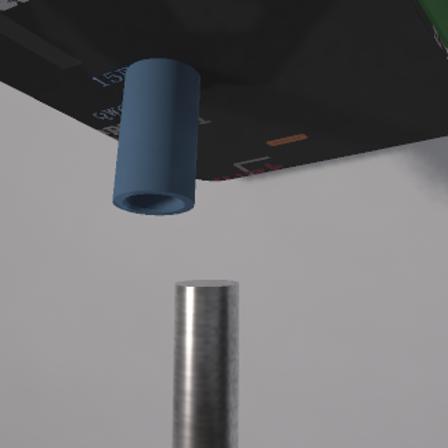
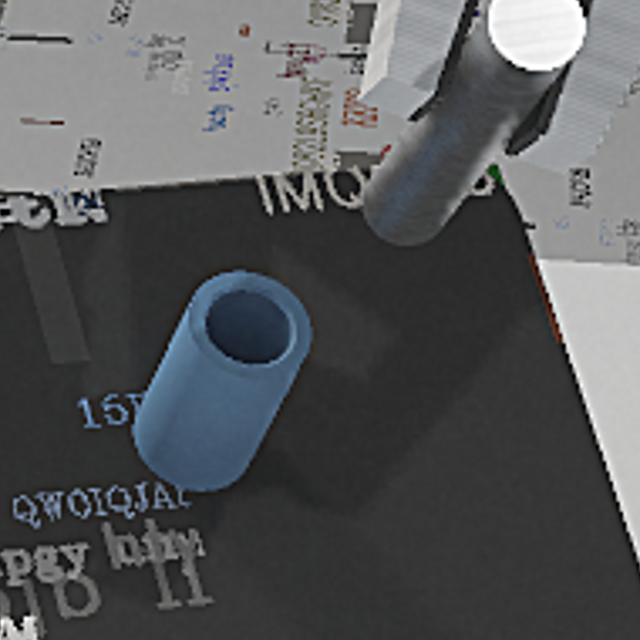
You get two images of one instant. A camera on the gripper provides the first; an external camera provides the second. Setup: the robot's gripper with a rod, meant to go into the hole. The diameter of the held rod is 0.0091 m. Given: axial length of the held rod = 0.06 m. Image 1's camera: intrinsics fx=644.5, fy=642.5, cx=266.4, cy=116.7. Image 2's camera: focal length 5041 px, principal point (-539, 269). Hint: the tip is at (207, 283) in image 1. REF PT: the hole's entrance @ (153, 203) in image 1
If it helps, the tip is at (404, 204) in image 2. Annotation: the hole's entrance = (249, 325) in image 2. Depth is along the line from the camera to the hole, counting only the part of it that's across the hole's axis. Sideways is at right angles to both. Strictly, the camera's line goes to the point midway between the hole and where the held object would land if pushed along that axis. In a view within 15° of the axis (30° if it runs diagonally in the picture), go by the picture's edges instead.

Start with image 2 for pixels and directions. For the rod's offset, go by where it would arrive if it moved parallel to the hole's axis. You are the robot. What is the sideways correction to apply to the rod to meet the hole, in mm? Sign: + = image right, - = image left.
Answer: -8.6 mm
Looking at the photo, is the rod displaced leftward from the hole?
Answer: No
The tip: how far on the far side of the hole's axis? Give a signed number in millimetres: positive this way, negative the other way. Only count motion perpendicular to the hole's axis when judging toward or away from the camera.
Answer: 12.2
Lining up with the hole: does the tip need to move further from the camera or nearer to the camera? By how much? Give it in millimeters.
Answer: 12.2 mm nearer
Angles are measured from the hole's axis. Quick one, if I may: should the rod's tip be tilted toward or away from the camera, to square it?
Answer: Toward
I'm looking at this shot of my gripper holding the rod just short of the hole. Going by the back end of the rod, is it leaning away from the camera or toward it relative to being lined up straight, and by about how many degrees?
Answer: Toward the camera, 17.1°
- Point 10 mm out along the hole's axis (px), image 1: (149, 263)
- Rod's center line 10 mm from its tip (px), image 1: (206, 356)
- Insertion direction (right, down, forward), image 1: [0.00, -0.90, 0.43]
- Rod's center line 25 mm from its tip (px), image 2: (456, 133)
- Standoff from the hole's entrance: 15.2 mm
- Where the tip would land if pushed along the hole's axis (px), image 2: (364, 280)
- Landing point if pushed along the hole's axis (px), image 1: (210, 181)
